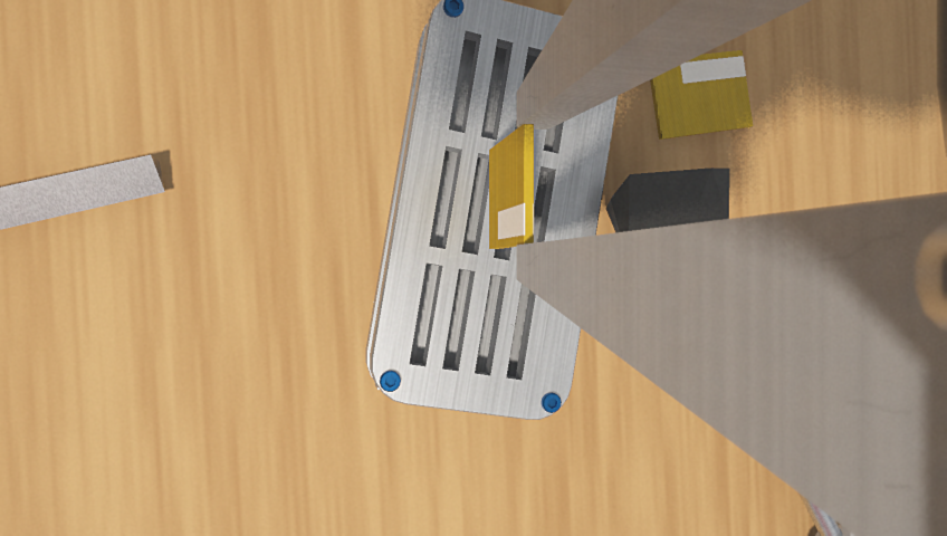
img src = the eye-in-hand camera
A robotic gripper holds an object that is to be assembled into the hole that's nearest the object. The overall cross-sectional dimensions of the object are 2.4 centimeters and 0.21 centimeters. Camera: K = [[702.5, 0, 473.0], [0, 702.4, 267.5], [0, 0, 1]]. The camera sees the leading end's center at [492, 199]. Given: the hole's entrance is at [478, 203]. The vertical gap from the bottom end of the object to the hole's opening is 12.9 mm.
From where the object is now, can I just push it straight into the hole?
Not yet. Twist the object 10° clockwise, as seen from its tail end. Then guide it straight in.
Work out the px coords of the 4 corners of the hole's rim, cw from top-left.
[478, 152], [494, 156], [477, 255], [461, 252]
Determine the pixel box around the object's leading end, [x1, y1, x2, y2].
[488, 150, 497, 249]
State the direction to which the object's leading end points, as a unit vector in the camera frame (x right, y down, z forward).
[-0.20, 0.00, 0.98]
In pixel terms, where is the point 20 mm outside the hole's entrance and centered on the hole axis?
[498, 196]
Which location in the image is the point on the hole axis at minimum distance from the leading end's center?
[490, 199]
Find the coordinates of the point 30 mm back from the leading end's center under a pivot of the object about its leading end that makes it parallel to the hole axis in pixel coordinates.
[531, 185]
